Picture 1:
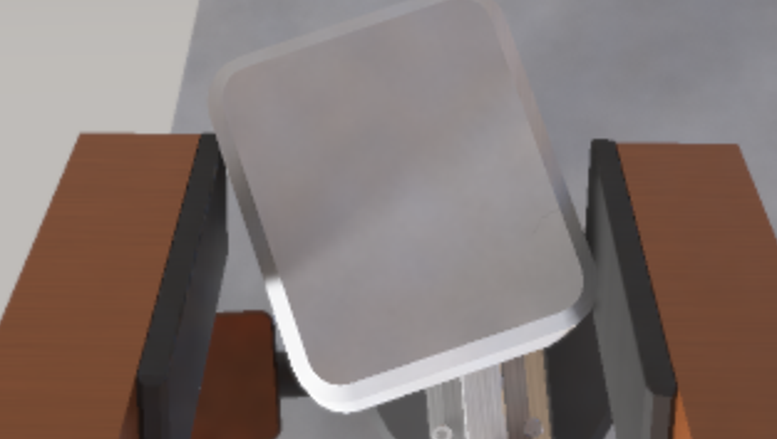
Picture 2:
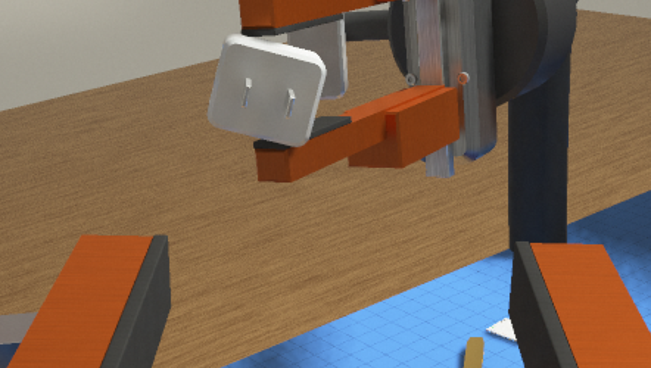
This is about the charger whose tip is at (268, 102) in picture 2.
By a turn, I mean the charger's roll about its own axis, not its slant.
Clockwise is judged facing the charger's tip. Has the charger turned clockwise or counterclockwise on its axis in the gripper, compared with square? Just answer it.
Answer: clockwise

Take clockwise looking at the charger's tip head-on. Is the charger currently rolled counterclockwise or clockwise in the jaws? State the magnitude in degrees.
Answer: 20 degrees clockwise

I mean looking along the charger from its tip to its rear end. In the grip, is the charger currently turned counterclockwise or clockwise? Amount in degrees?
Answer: 20 degrees clockwise

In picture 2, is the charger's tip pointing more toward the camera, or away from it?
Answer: toward

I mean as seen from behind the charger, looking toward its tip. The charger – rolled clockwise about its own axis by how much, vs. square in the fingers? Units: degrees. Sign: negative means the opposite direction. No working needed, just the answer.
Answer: -20
